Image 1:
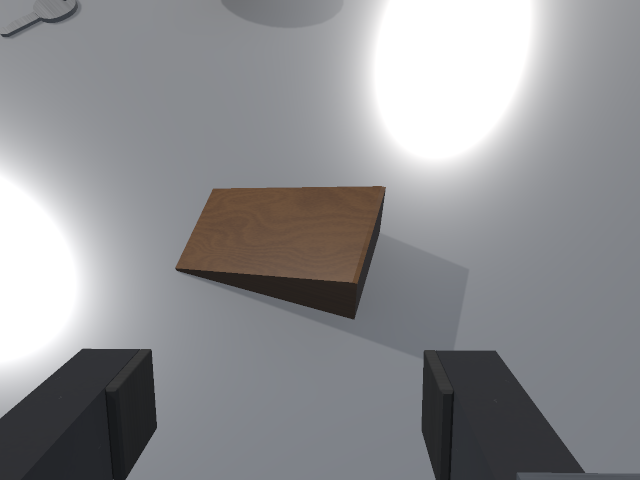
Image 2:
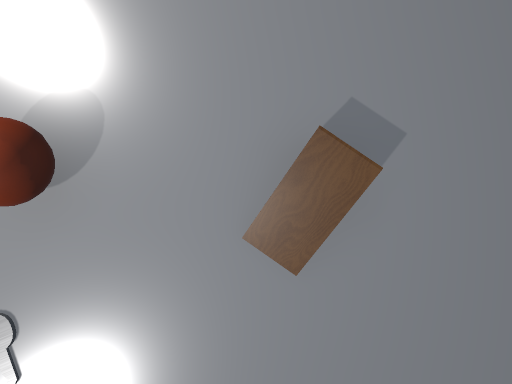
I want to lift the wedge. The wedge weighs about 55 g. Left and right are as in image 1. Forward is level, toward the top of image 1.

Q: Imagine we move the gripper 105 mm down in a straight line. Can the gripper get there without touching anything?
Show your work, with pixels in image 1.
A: Path of the gripper's tip: (287, 389) to (309, 459)
Height above the table: 123 mm to 18 mm
Nothing is in the way.
Answer: Yes
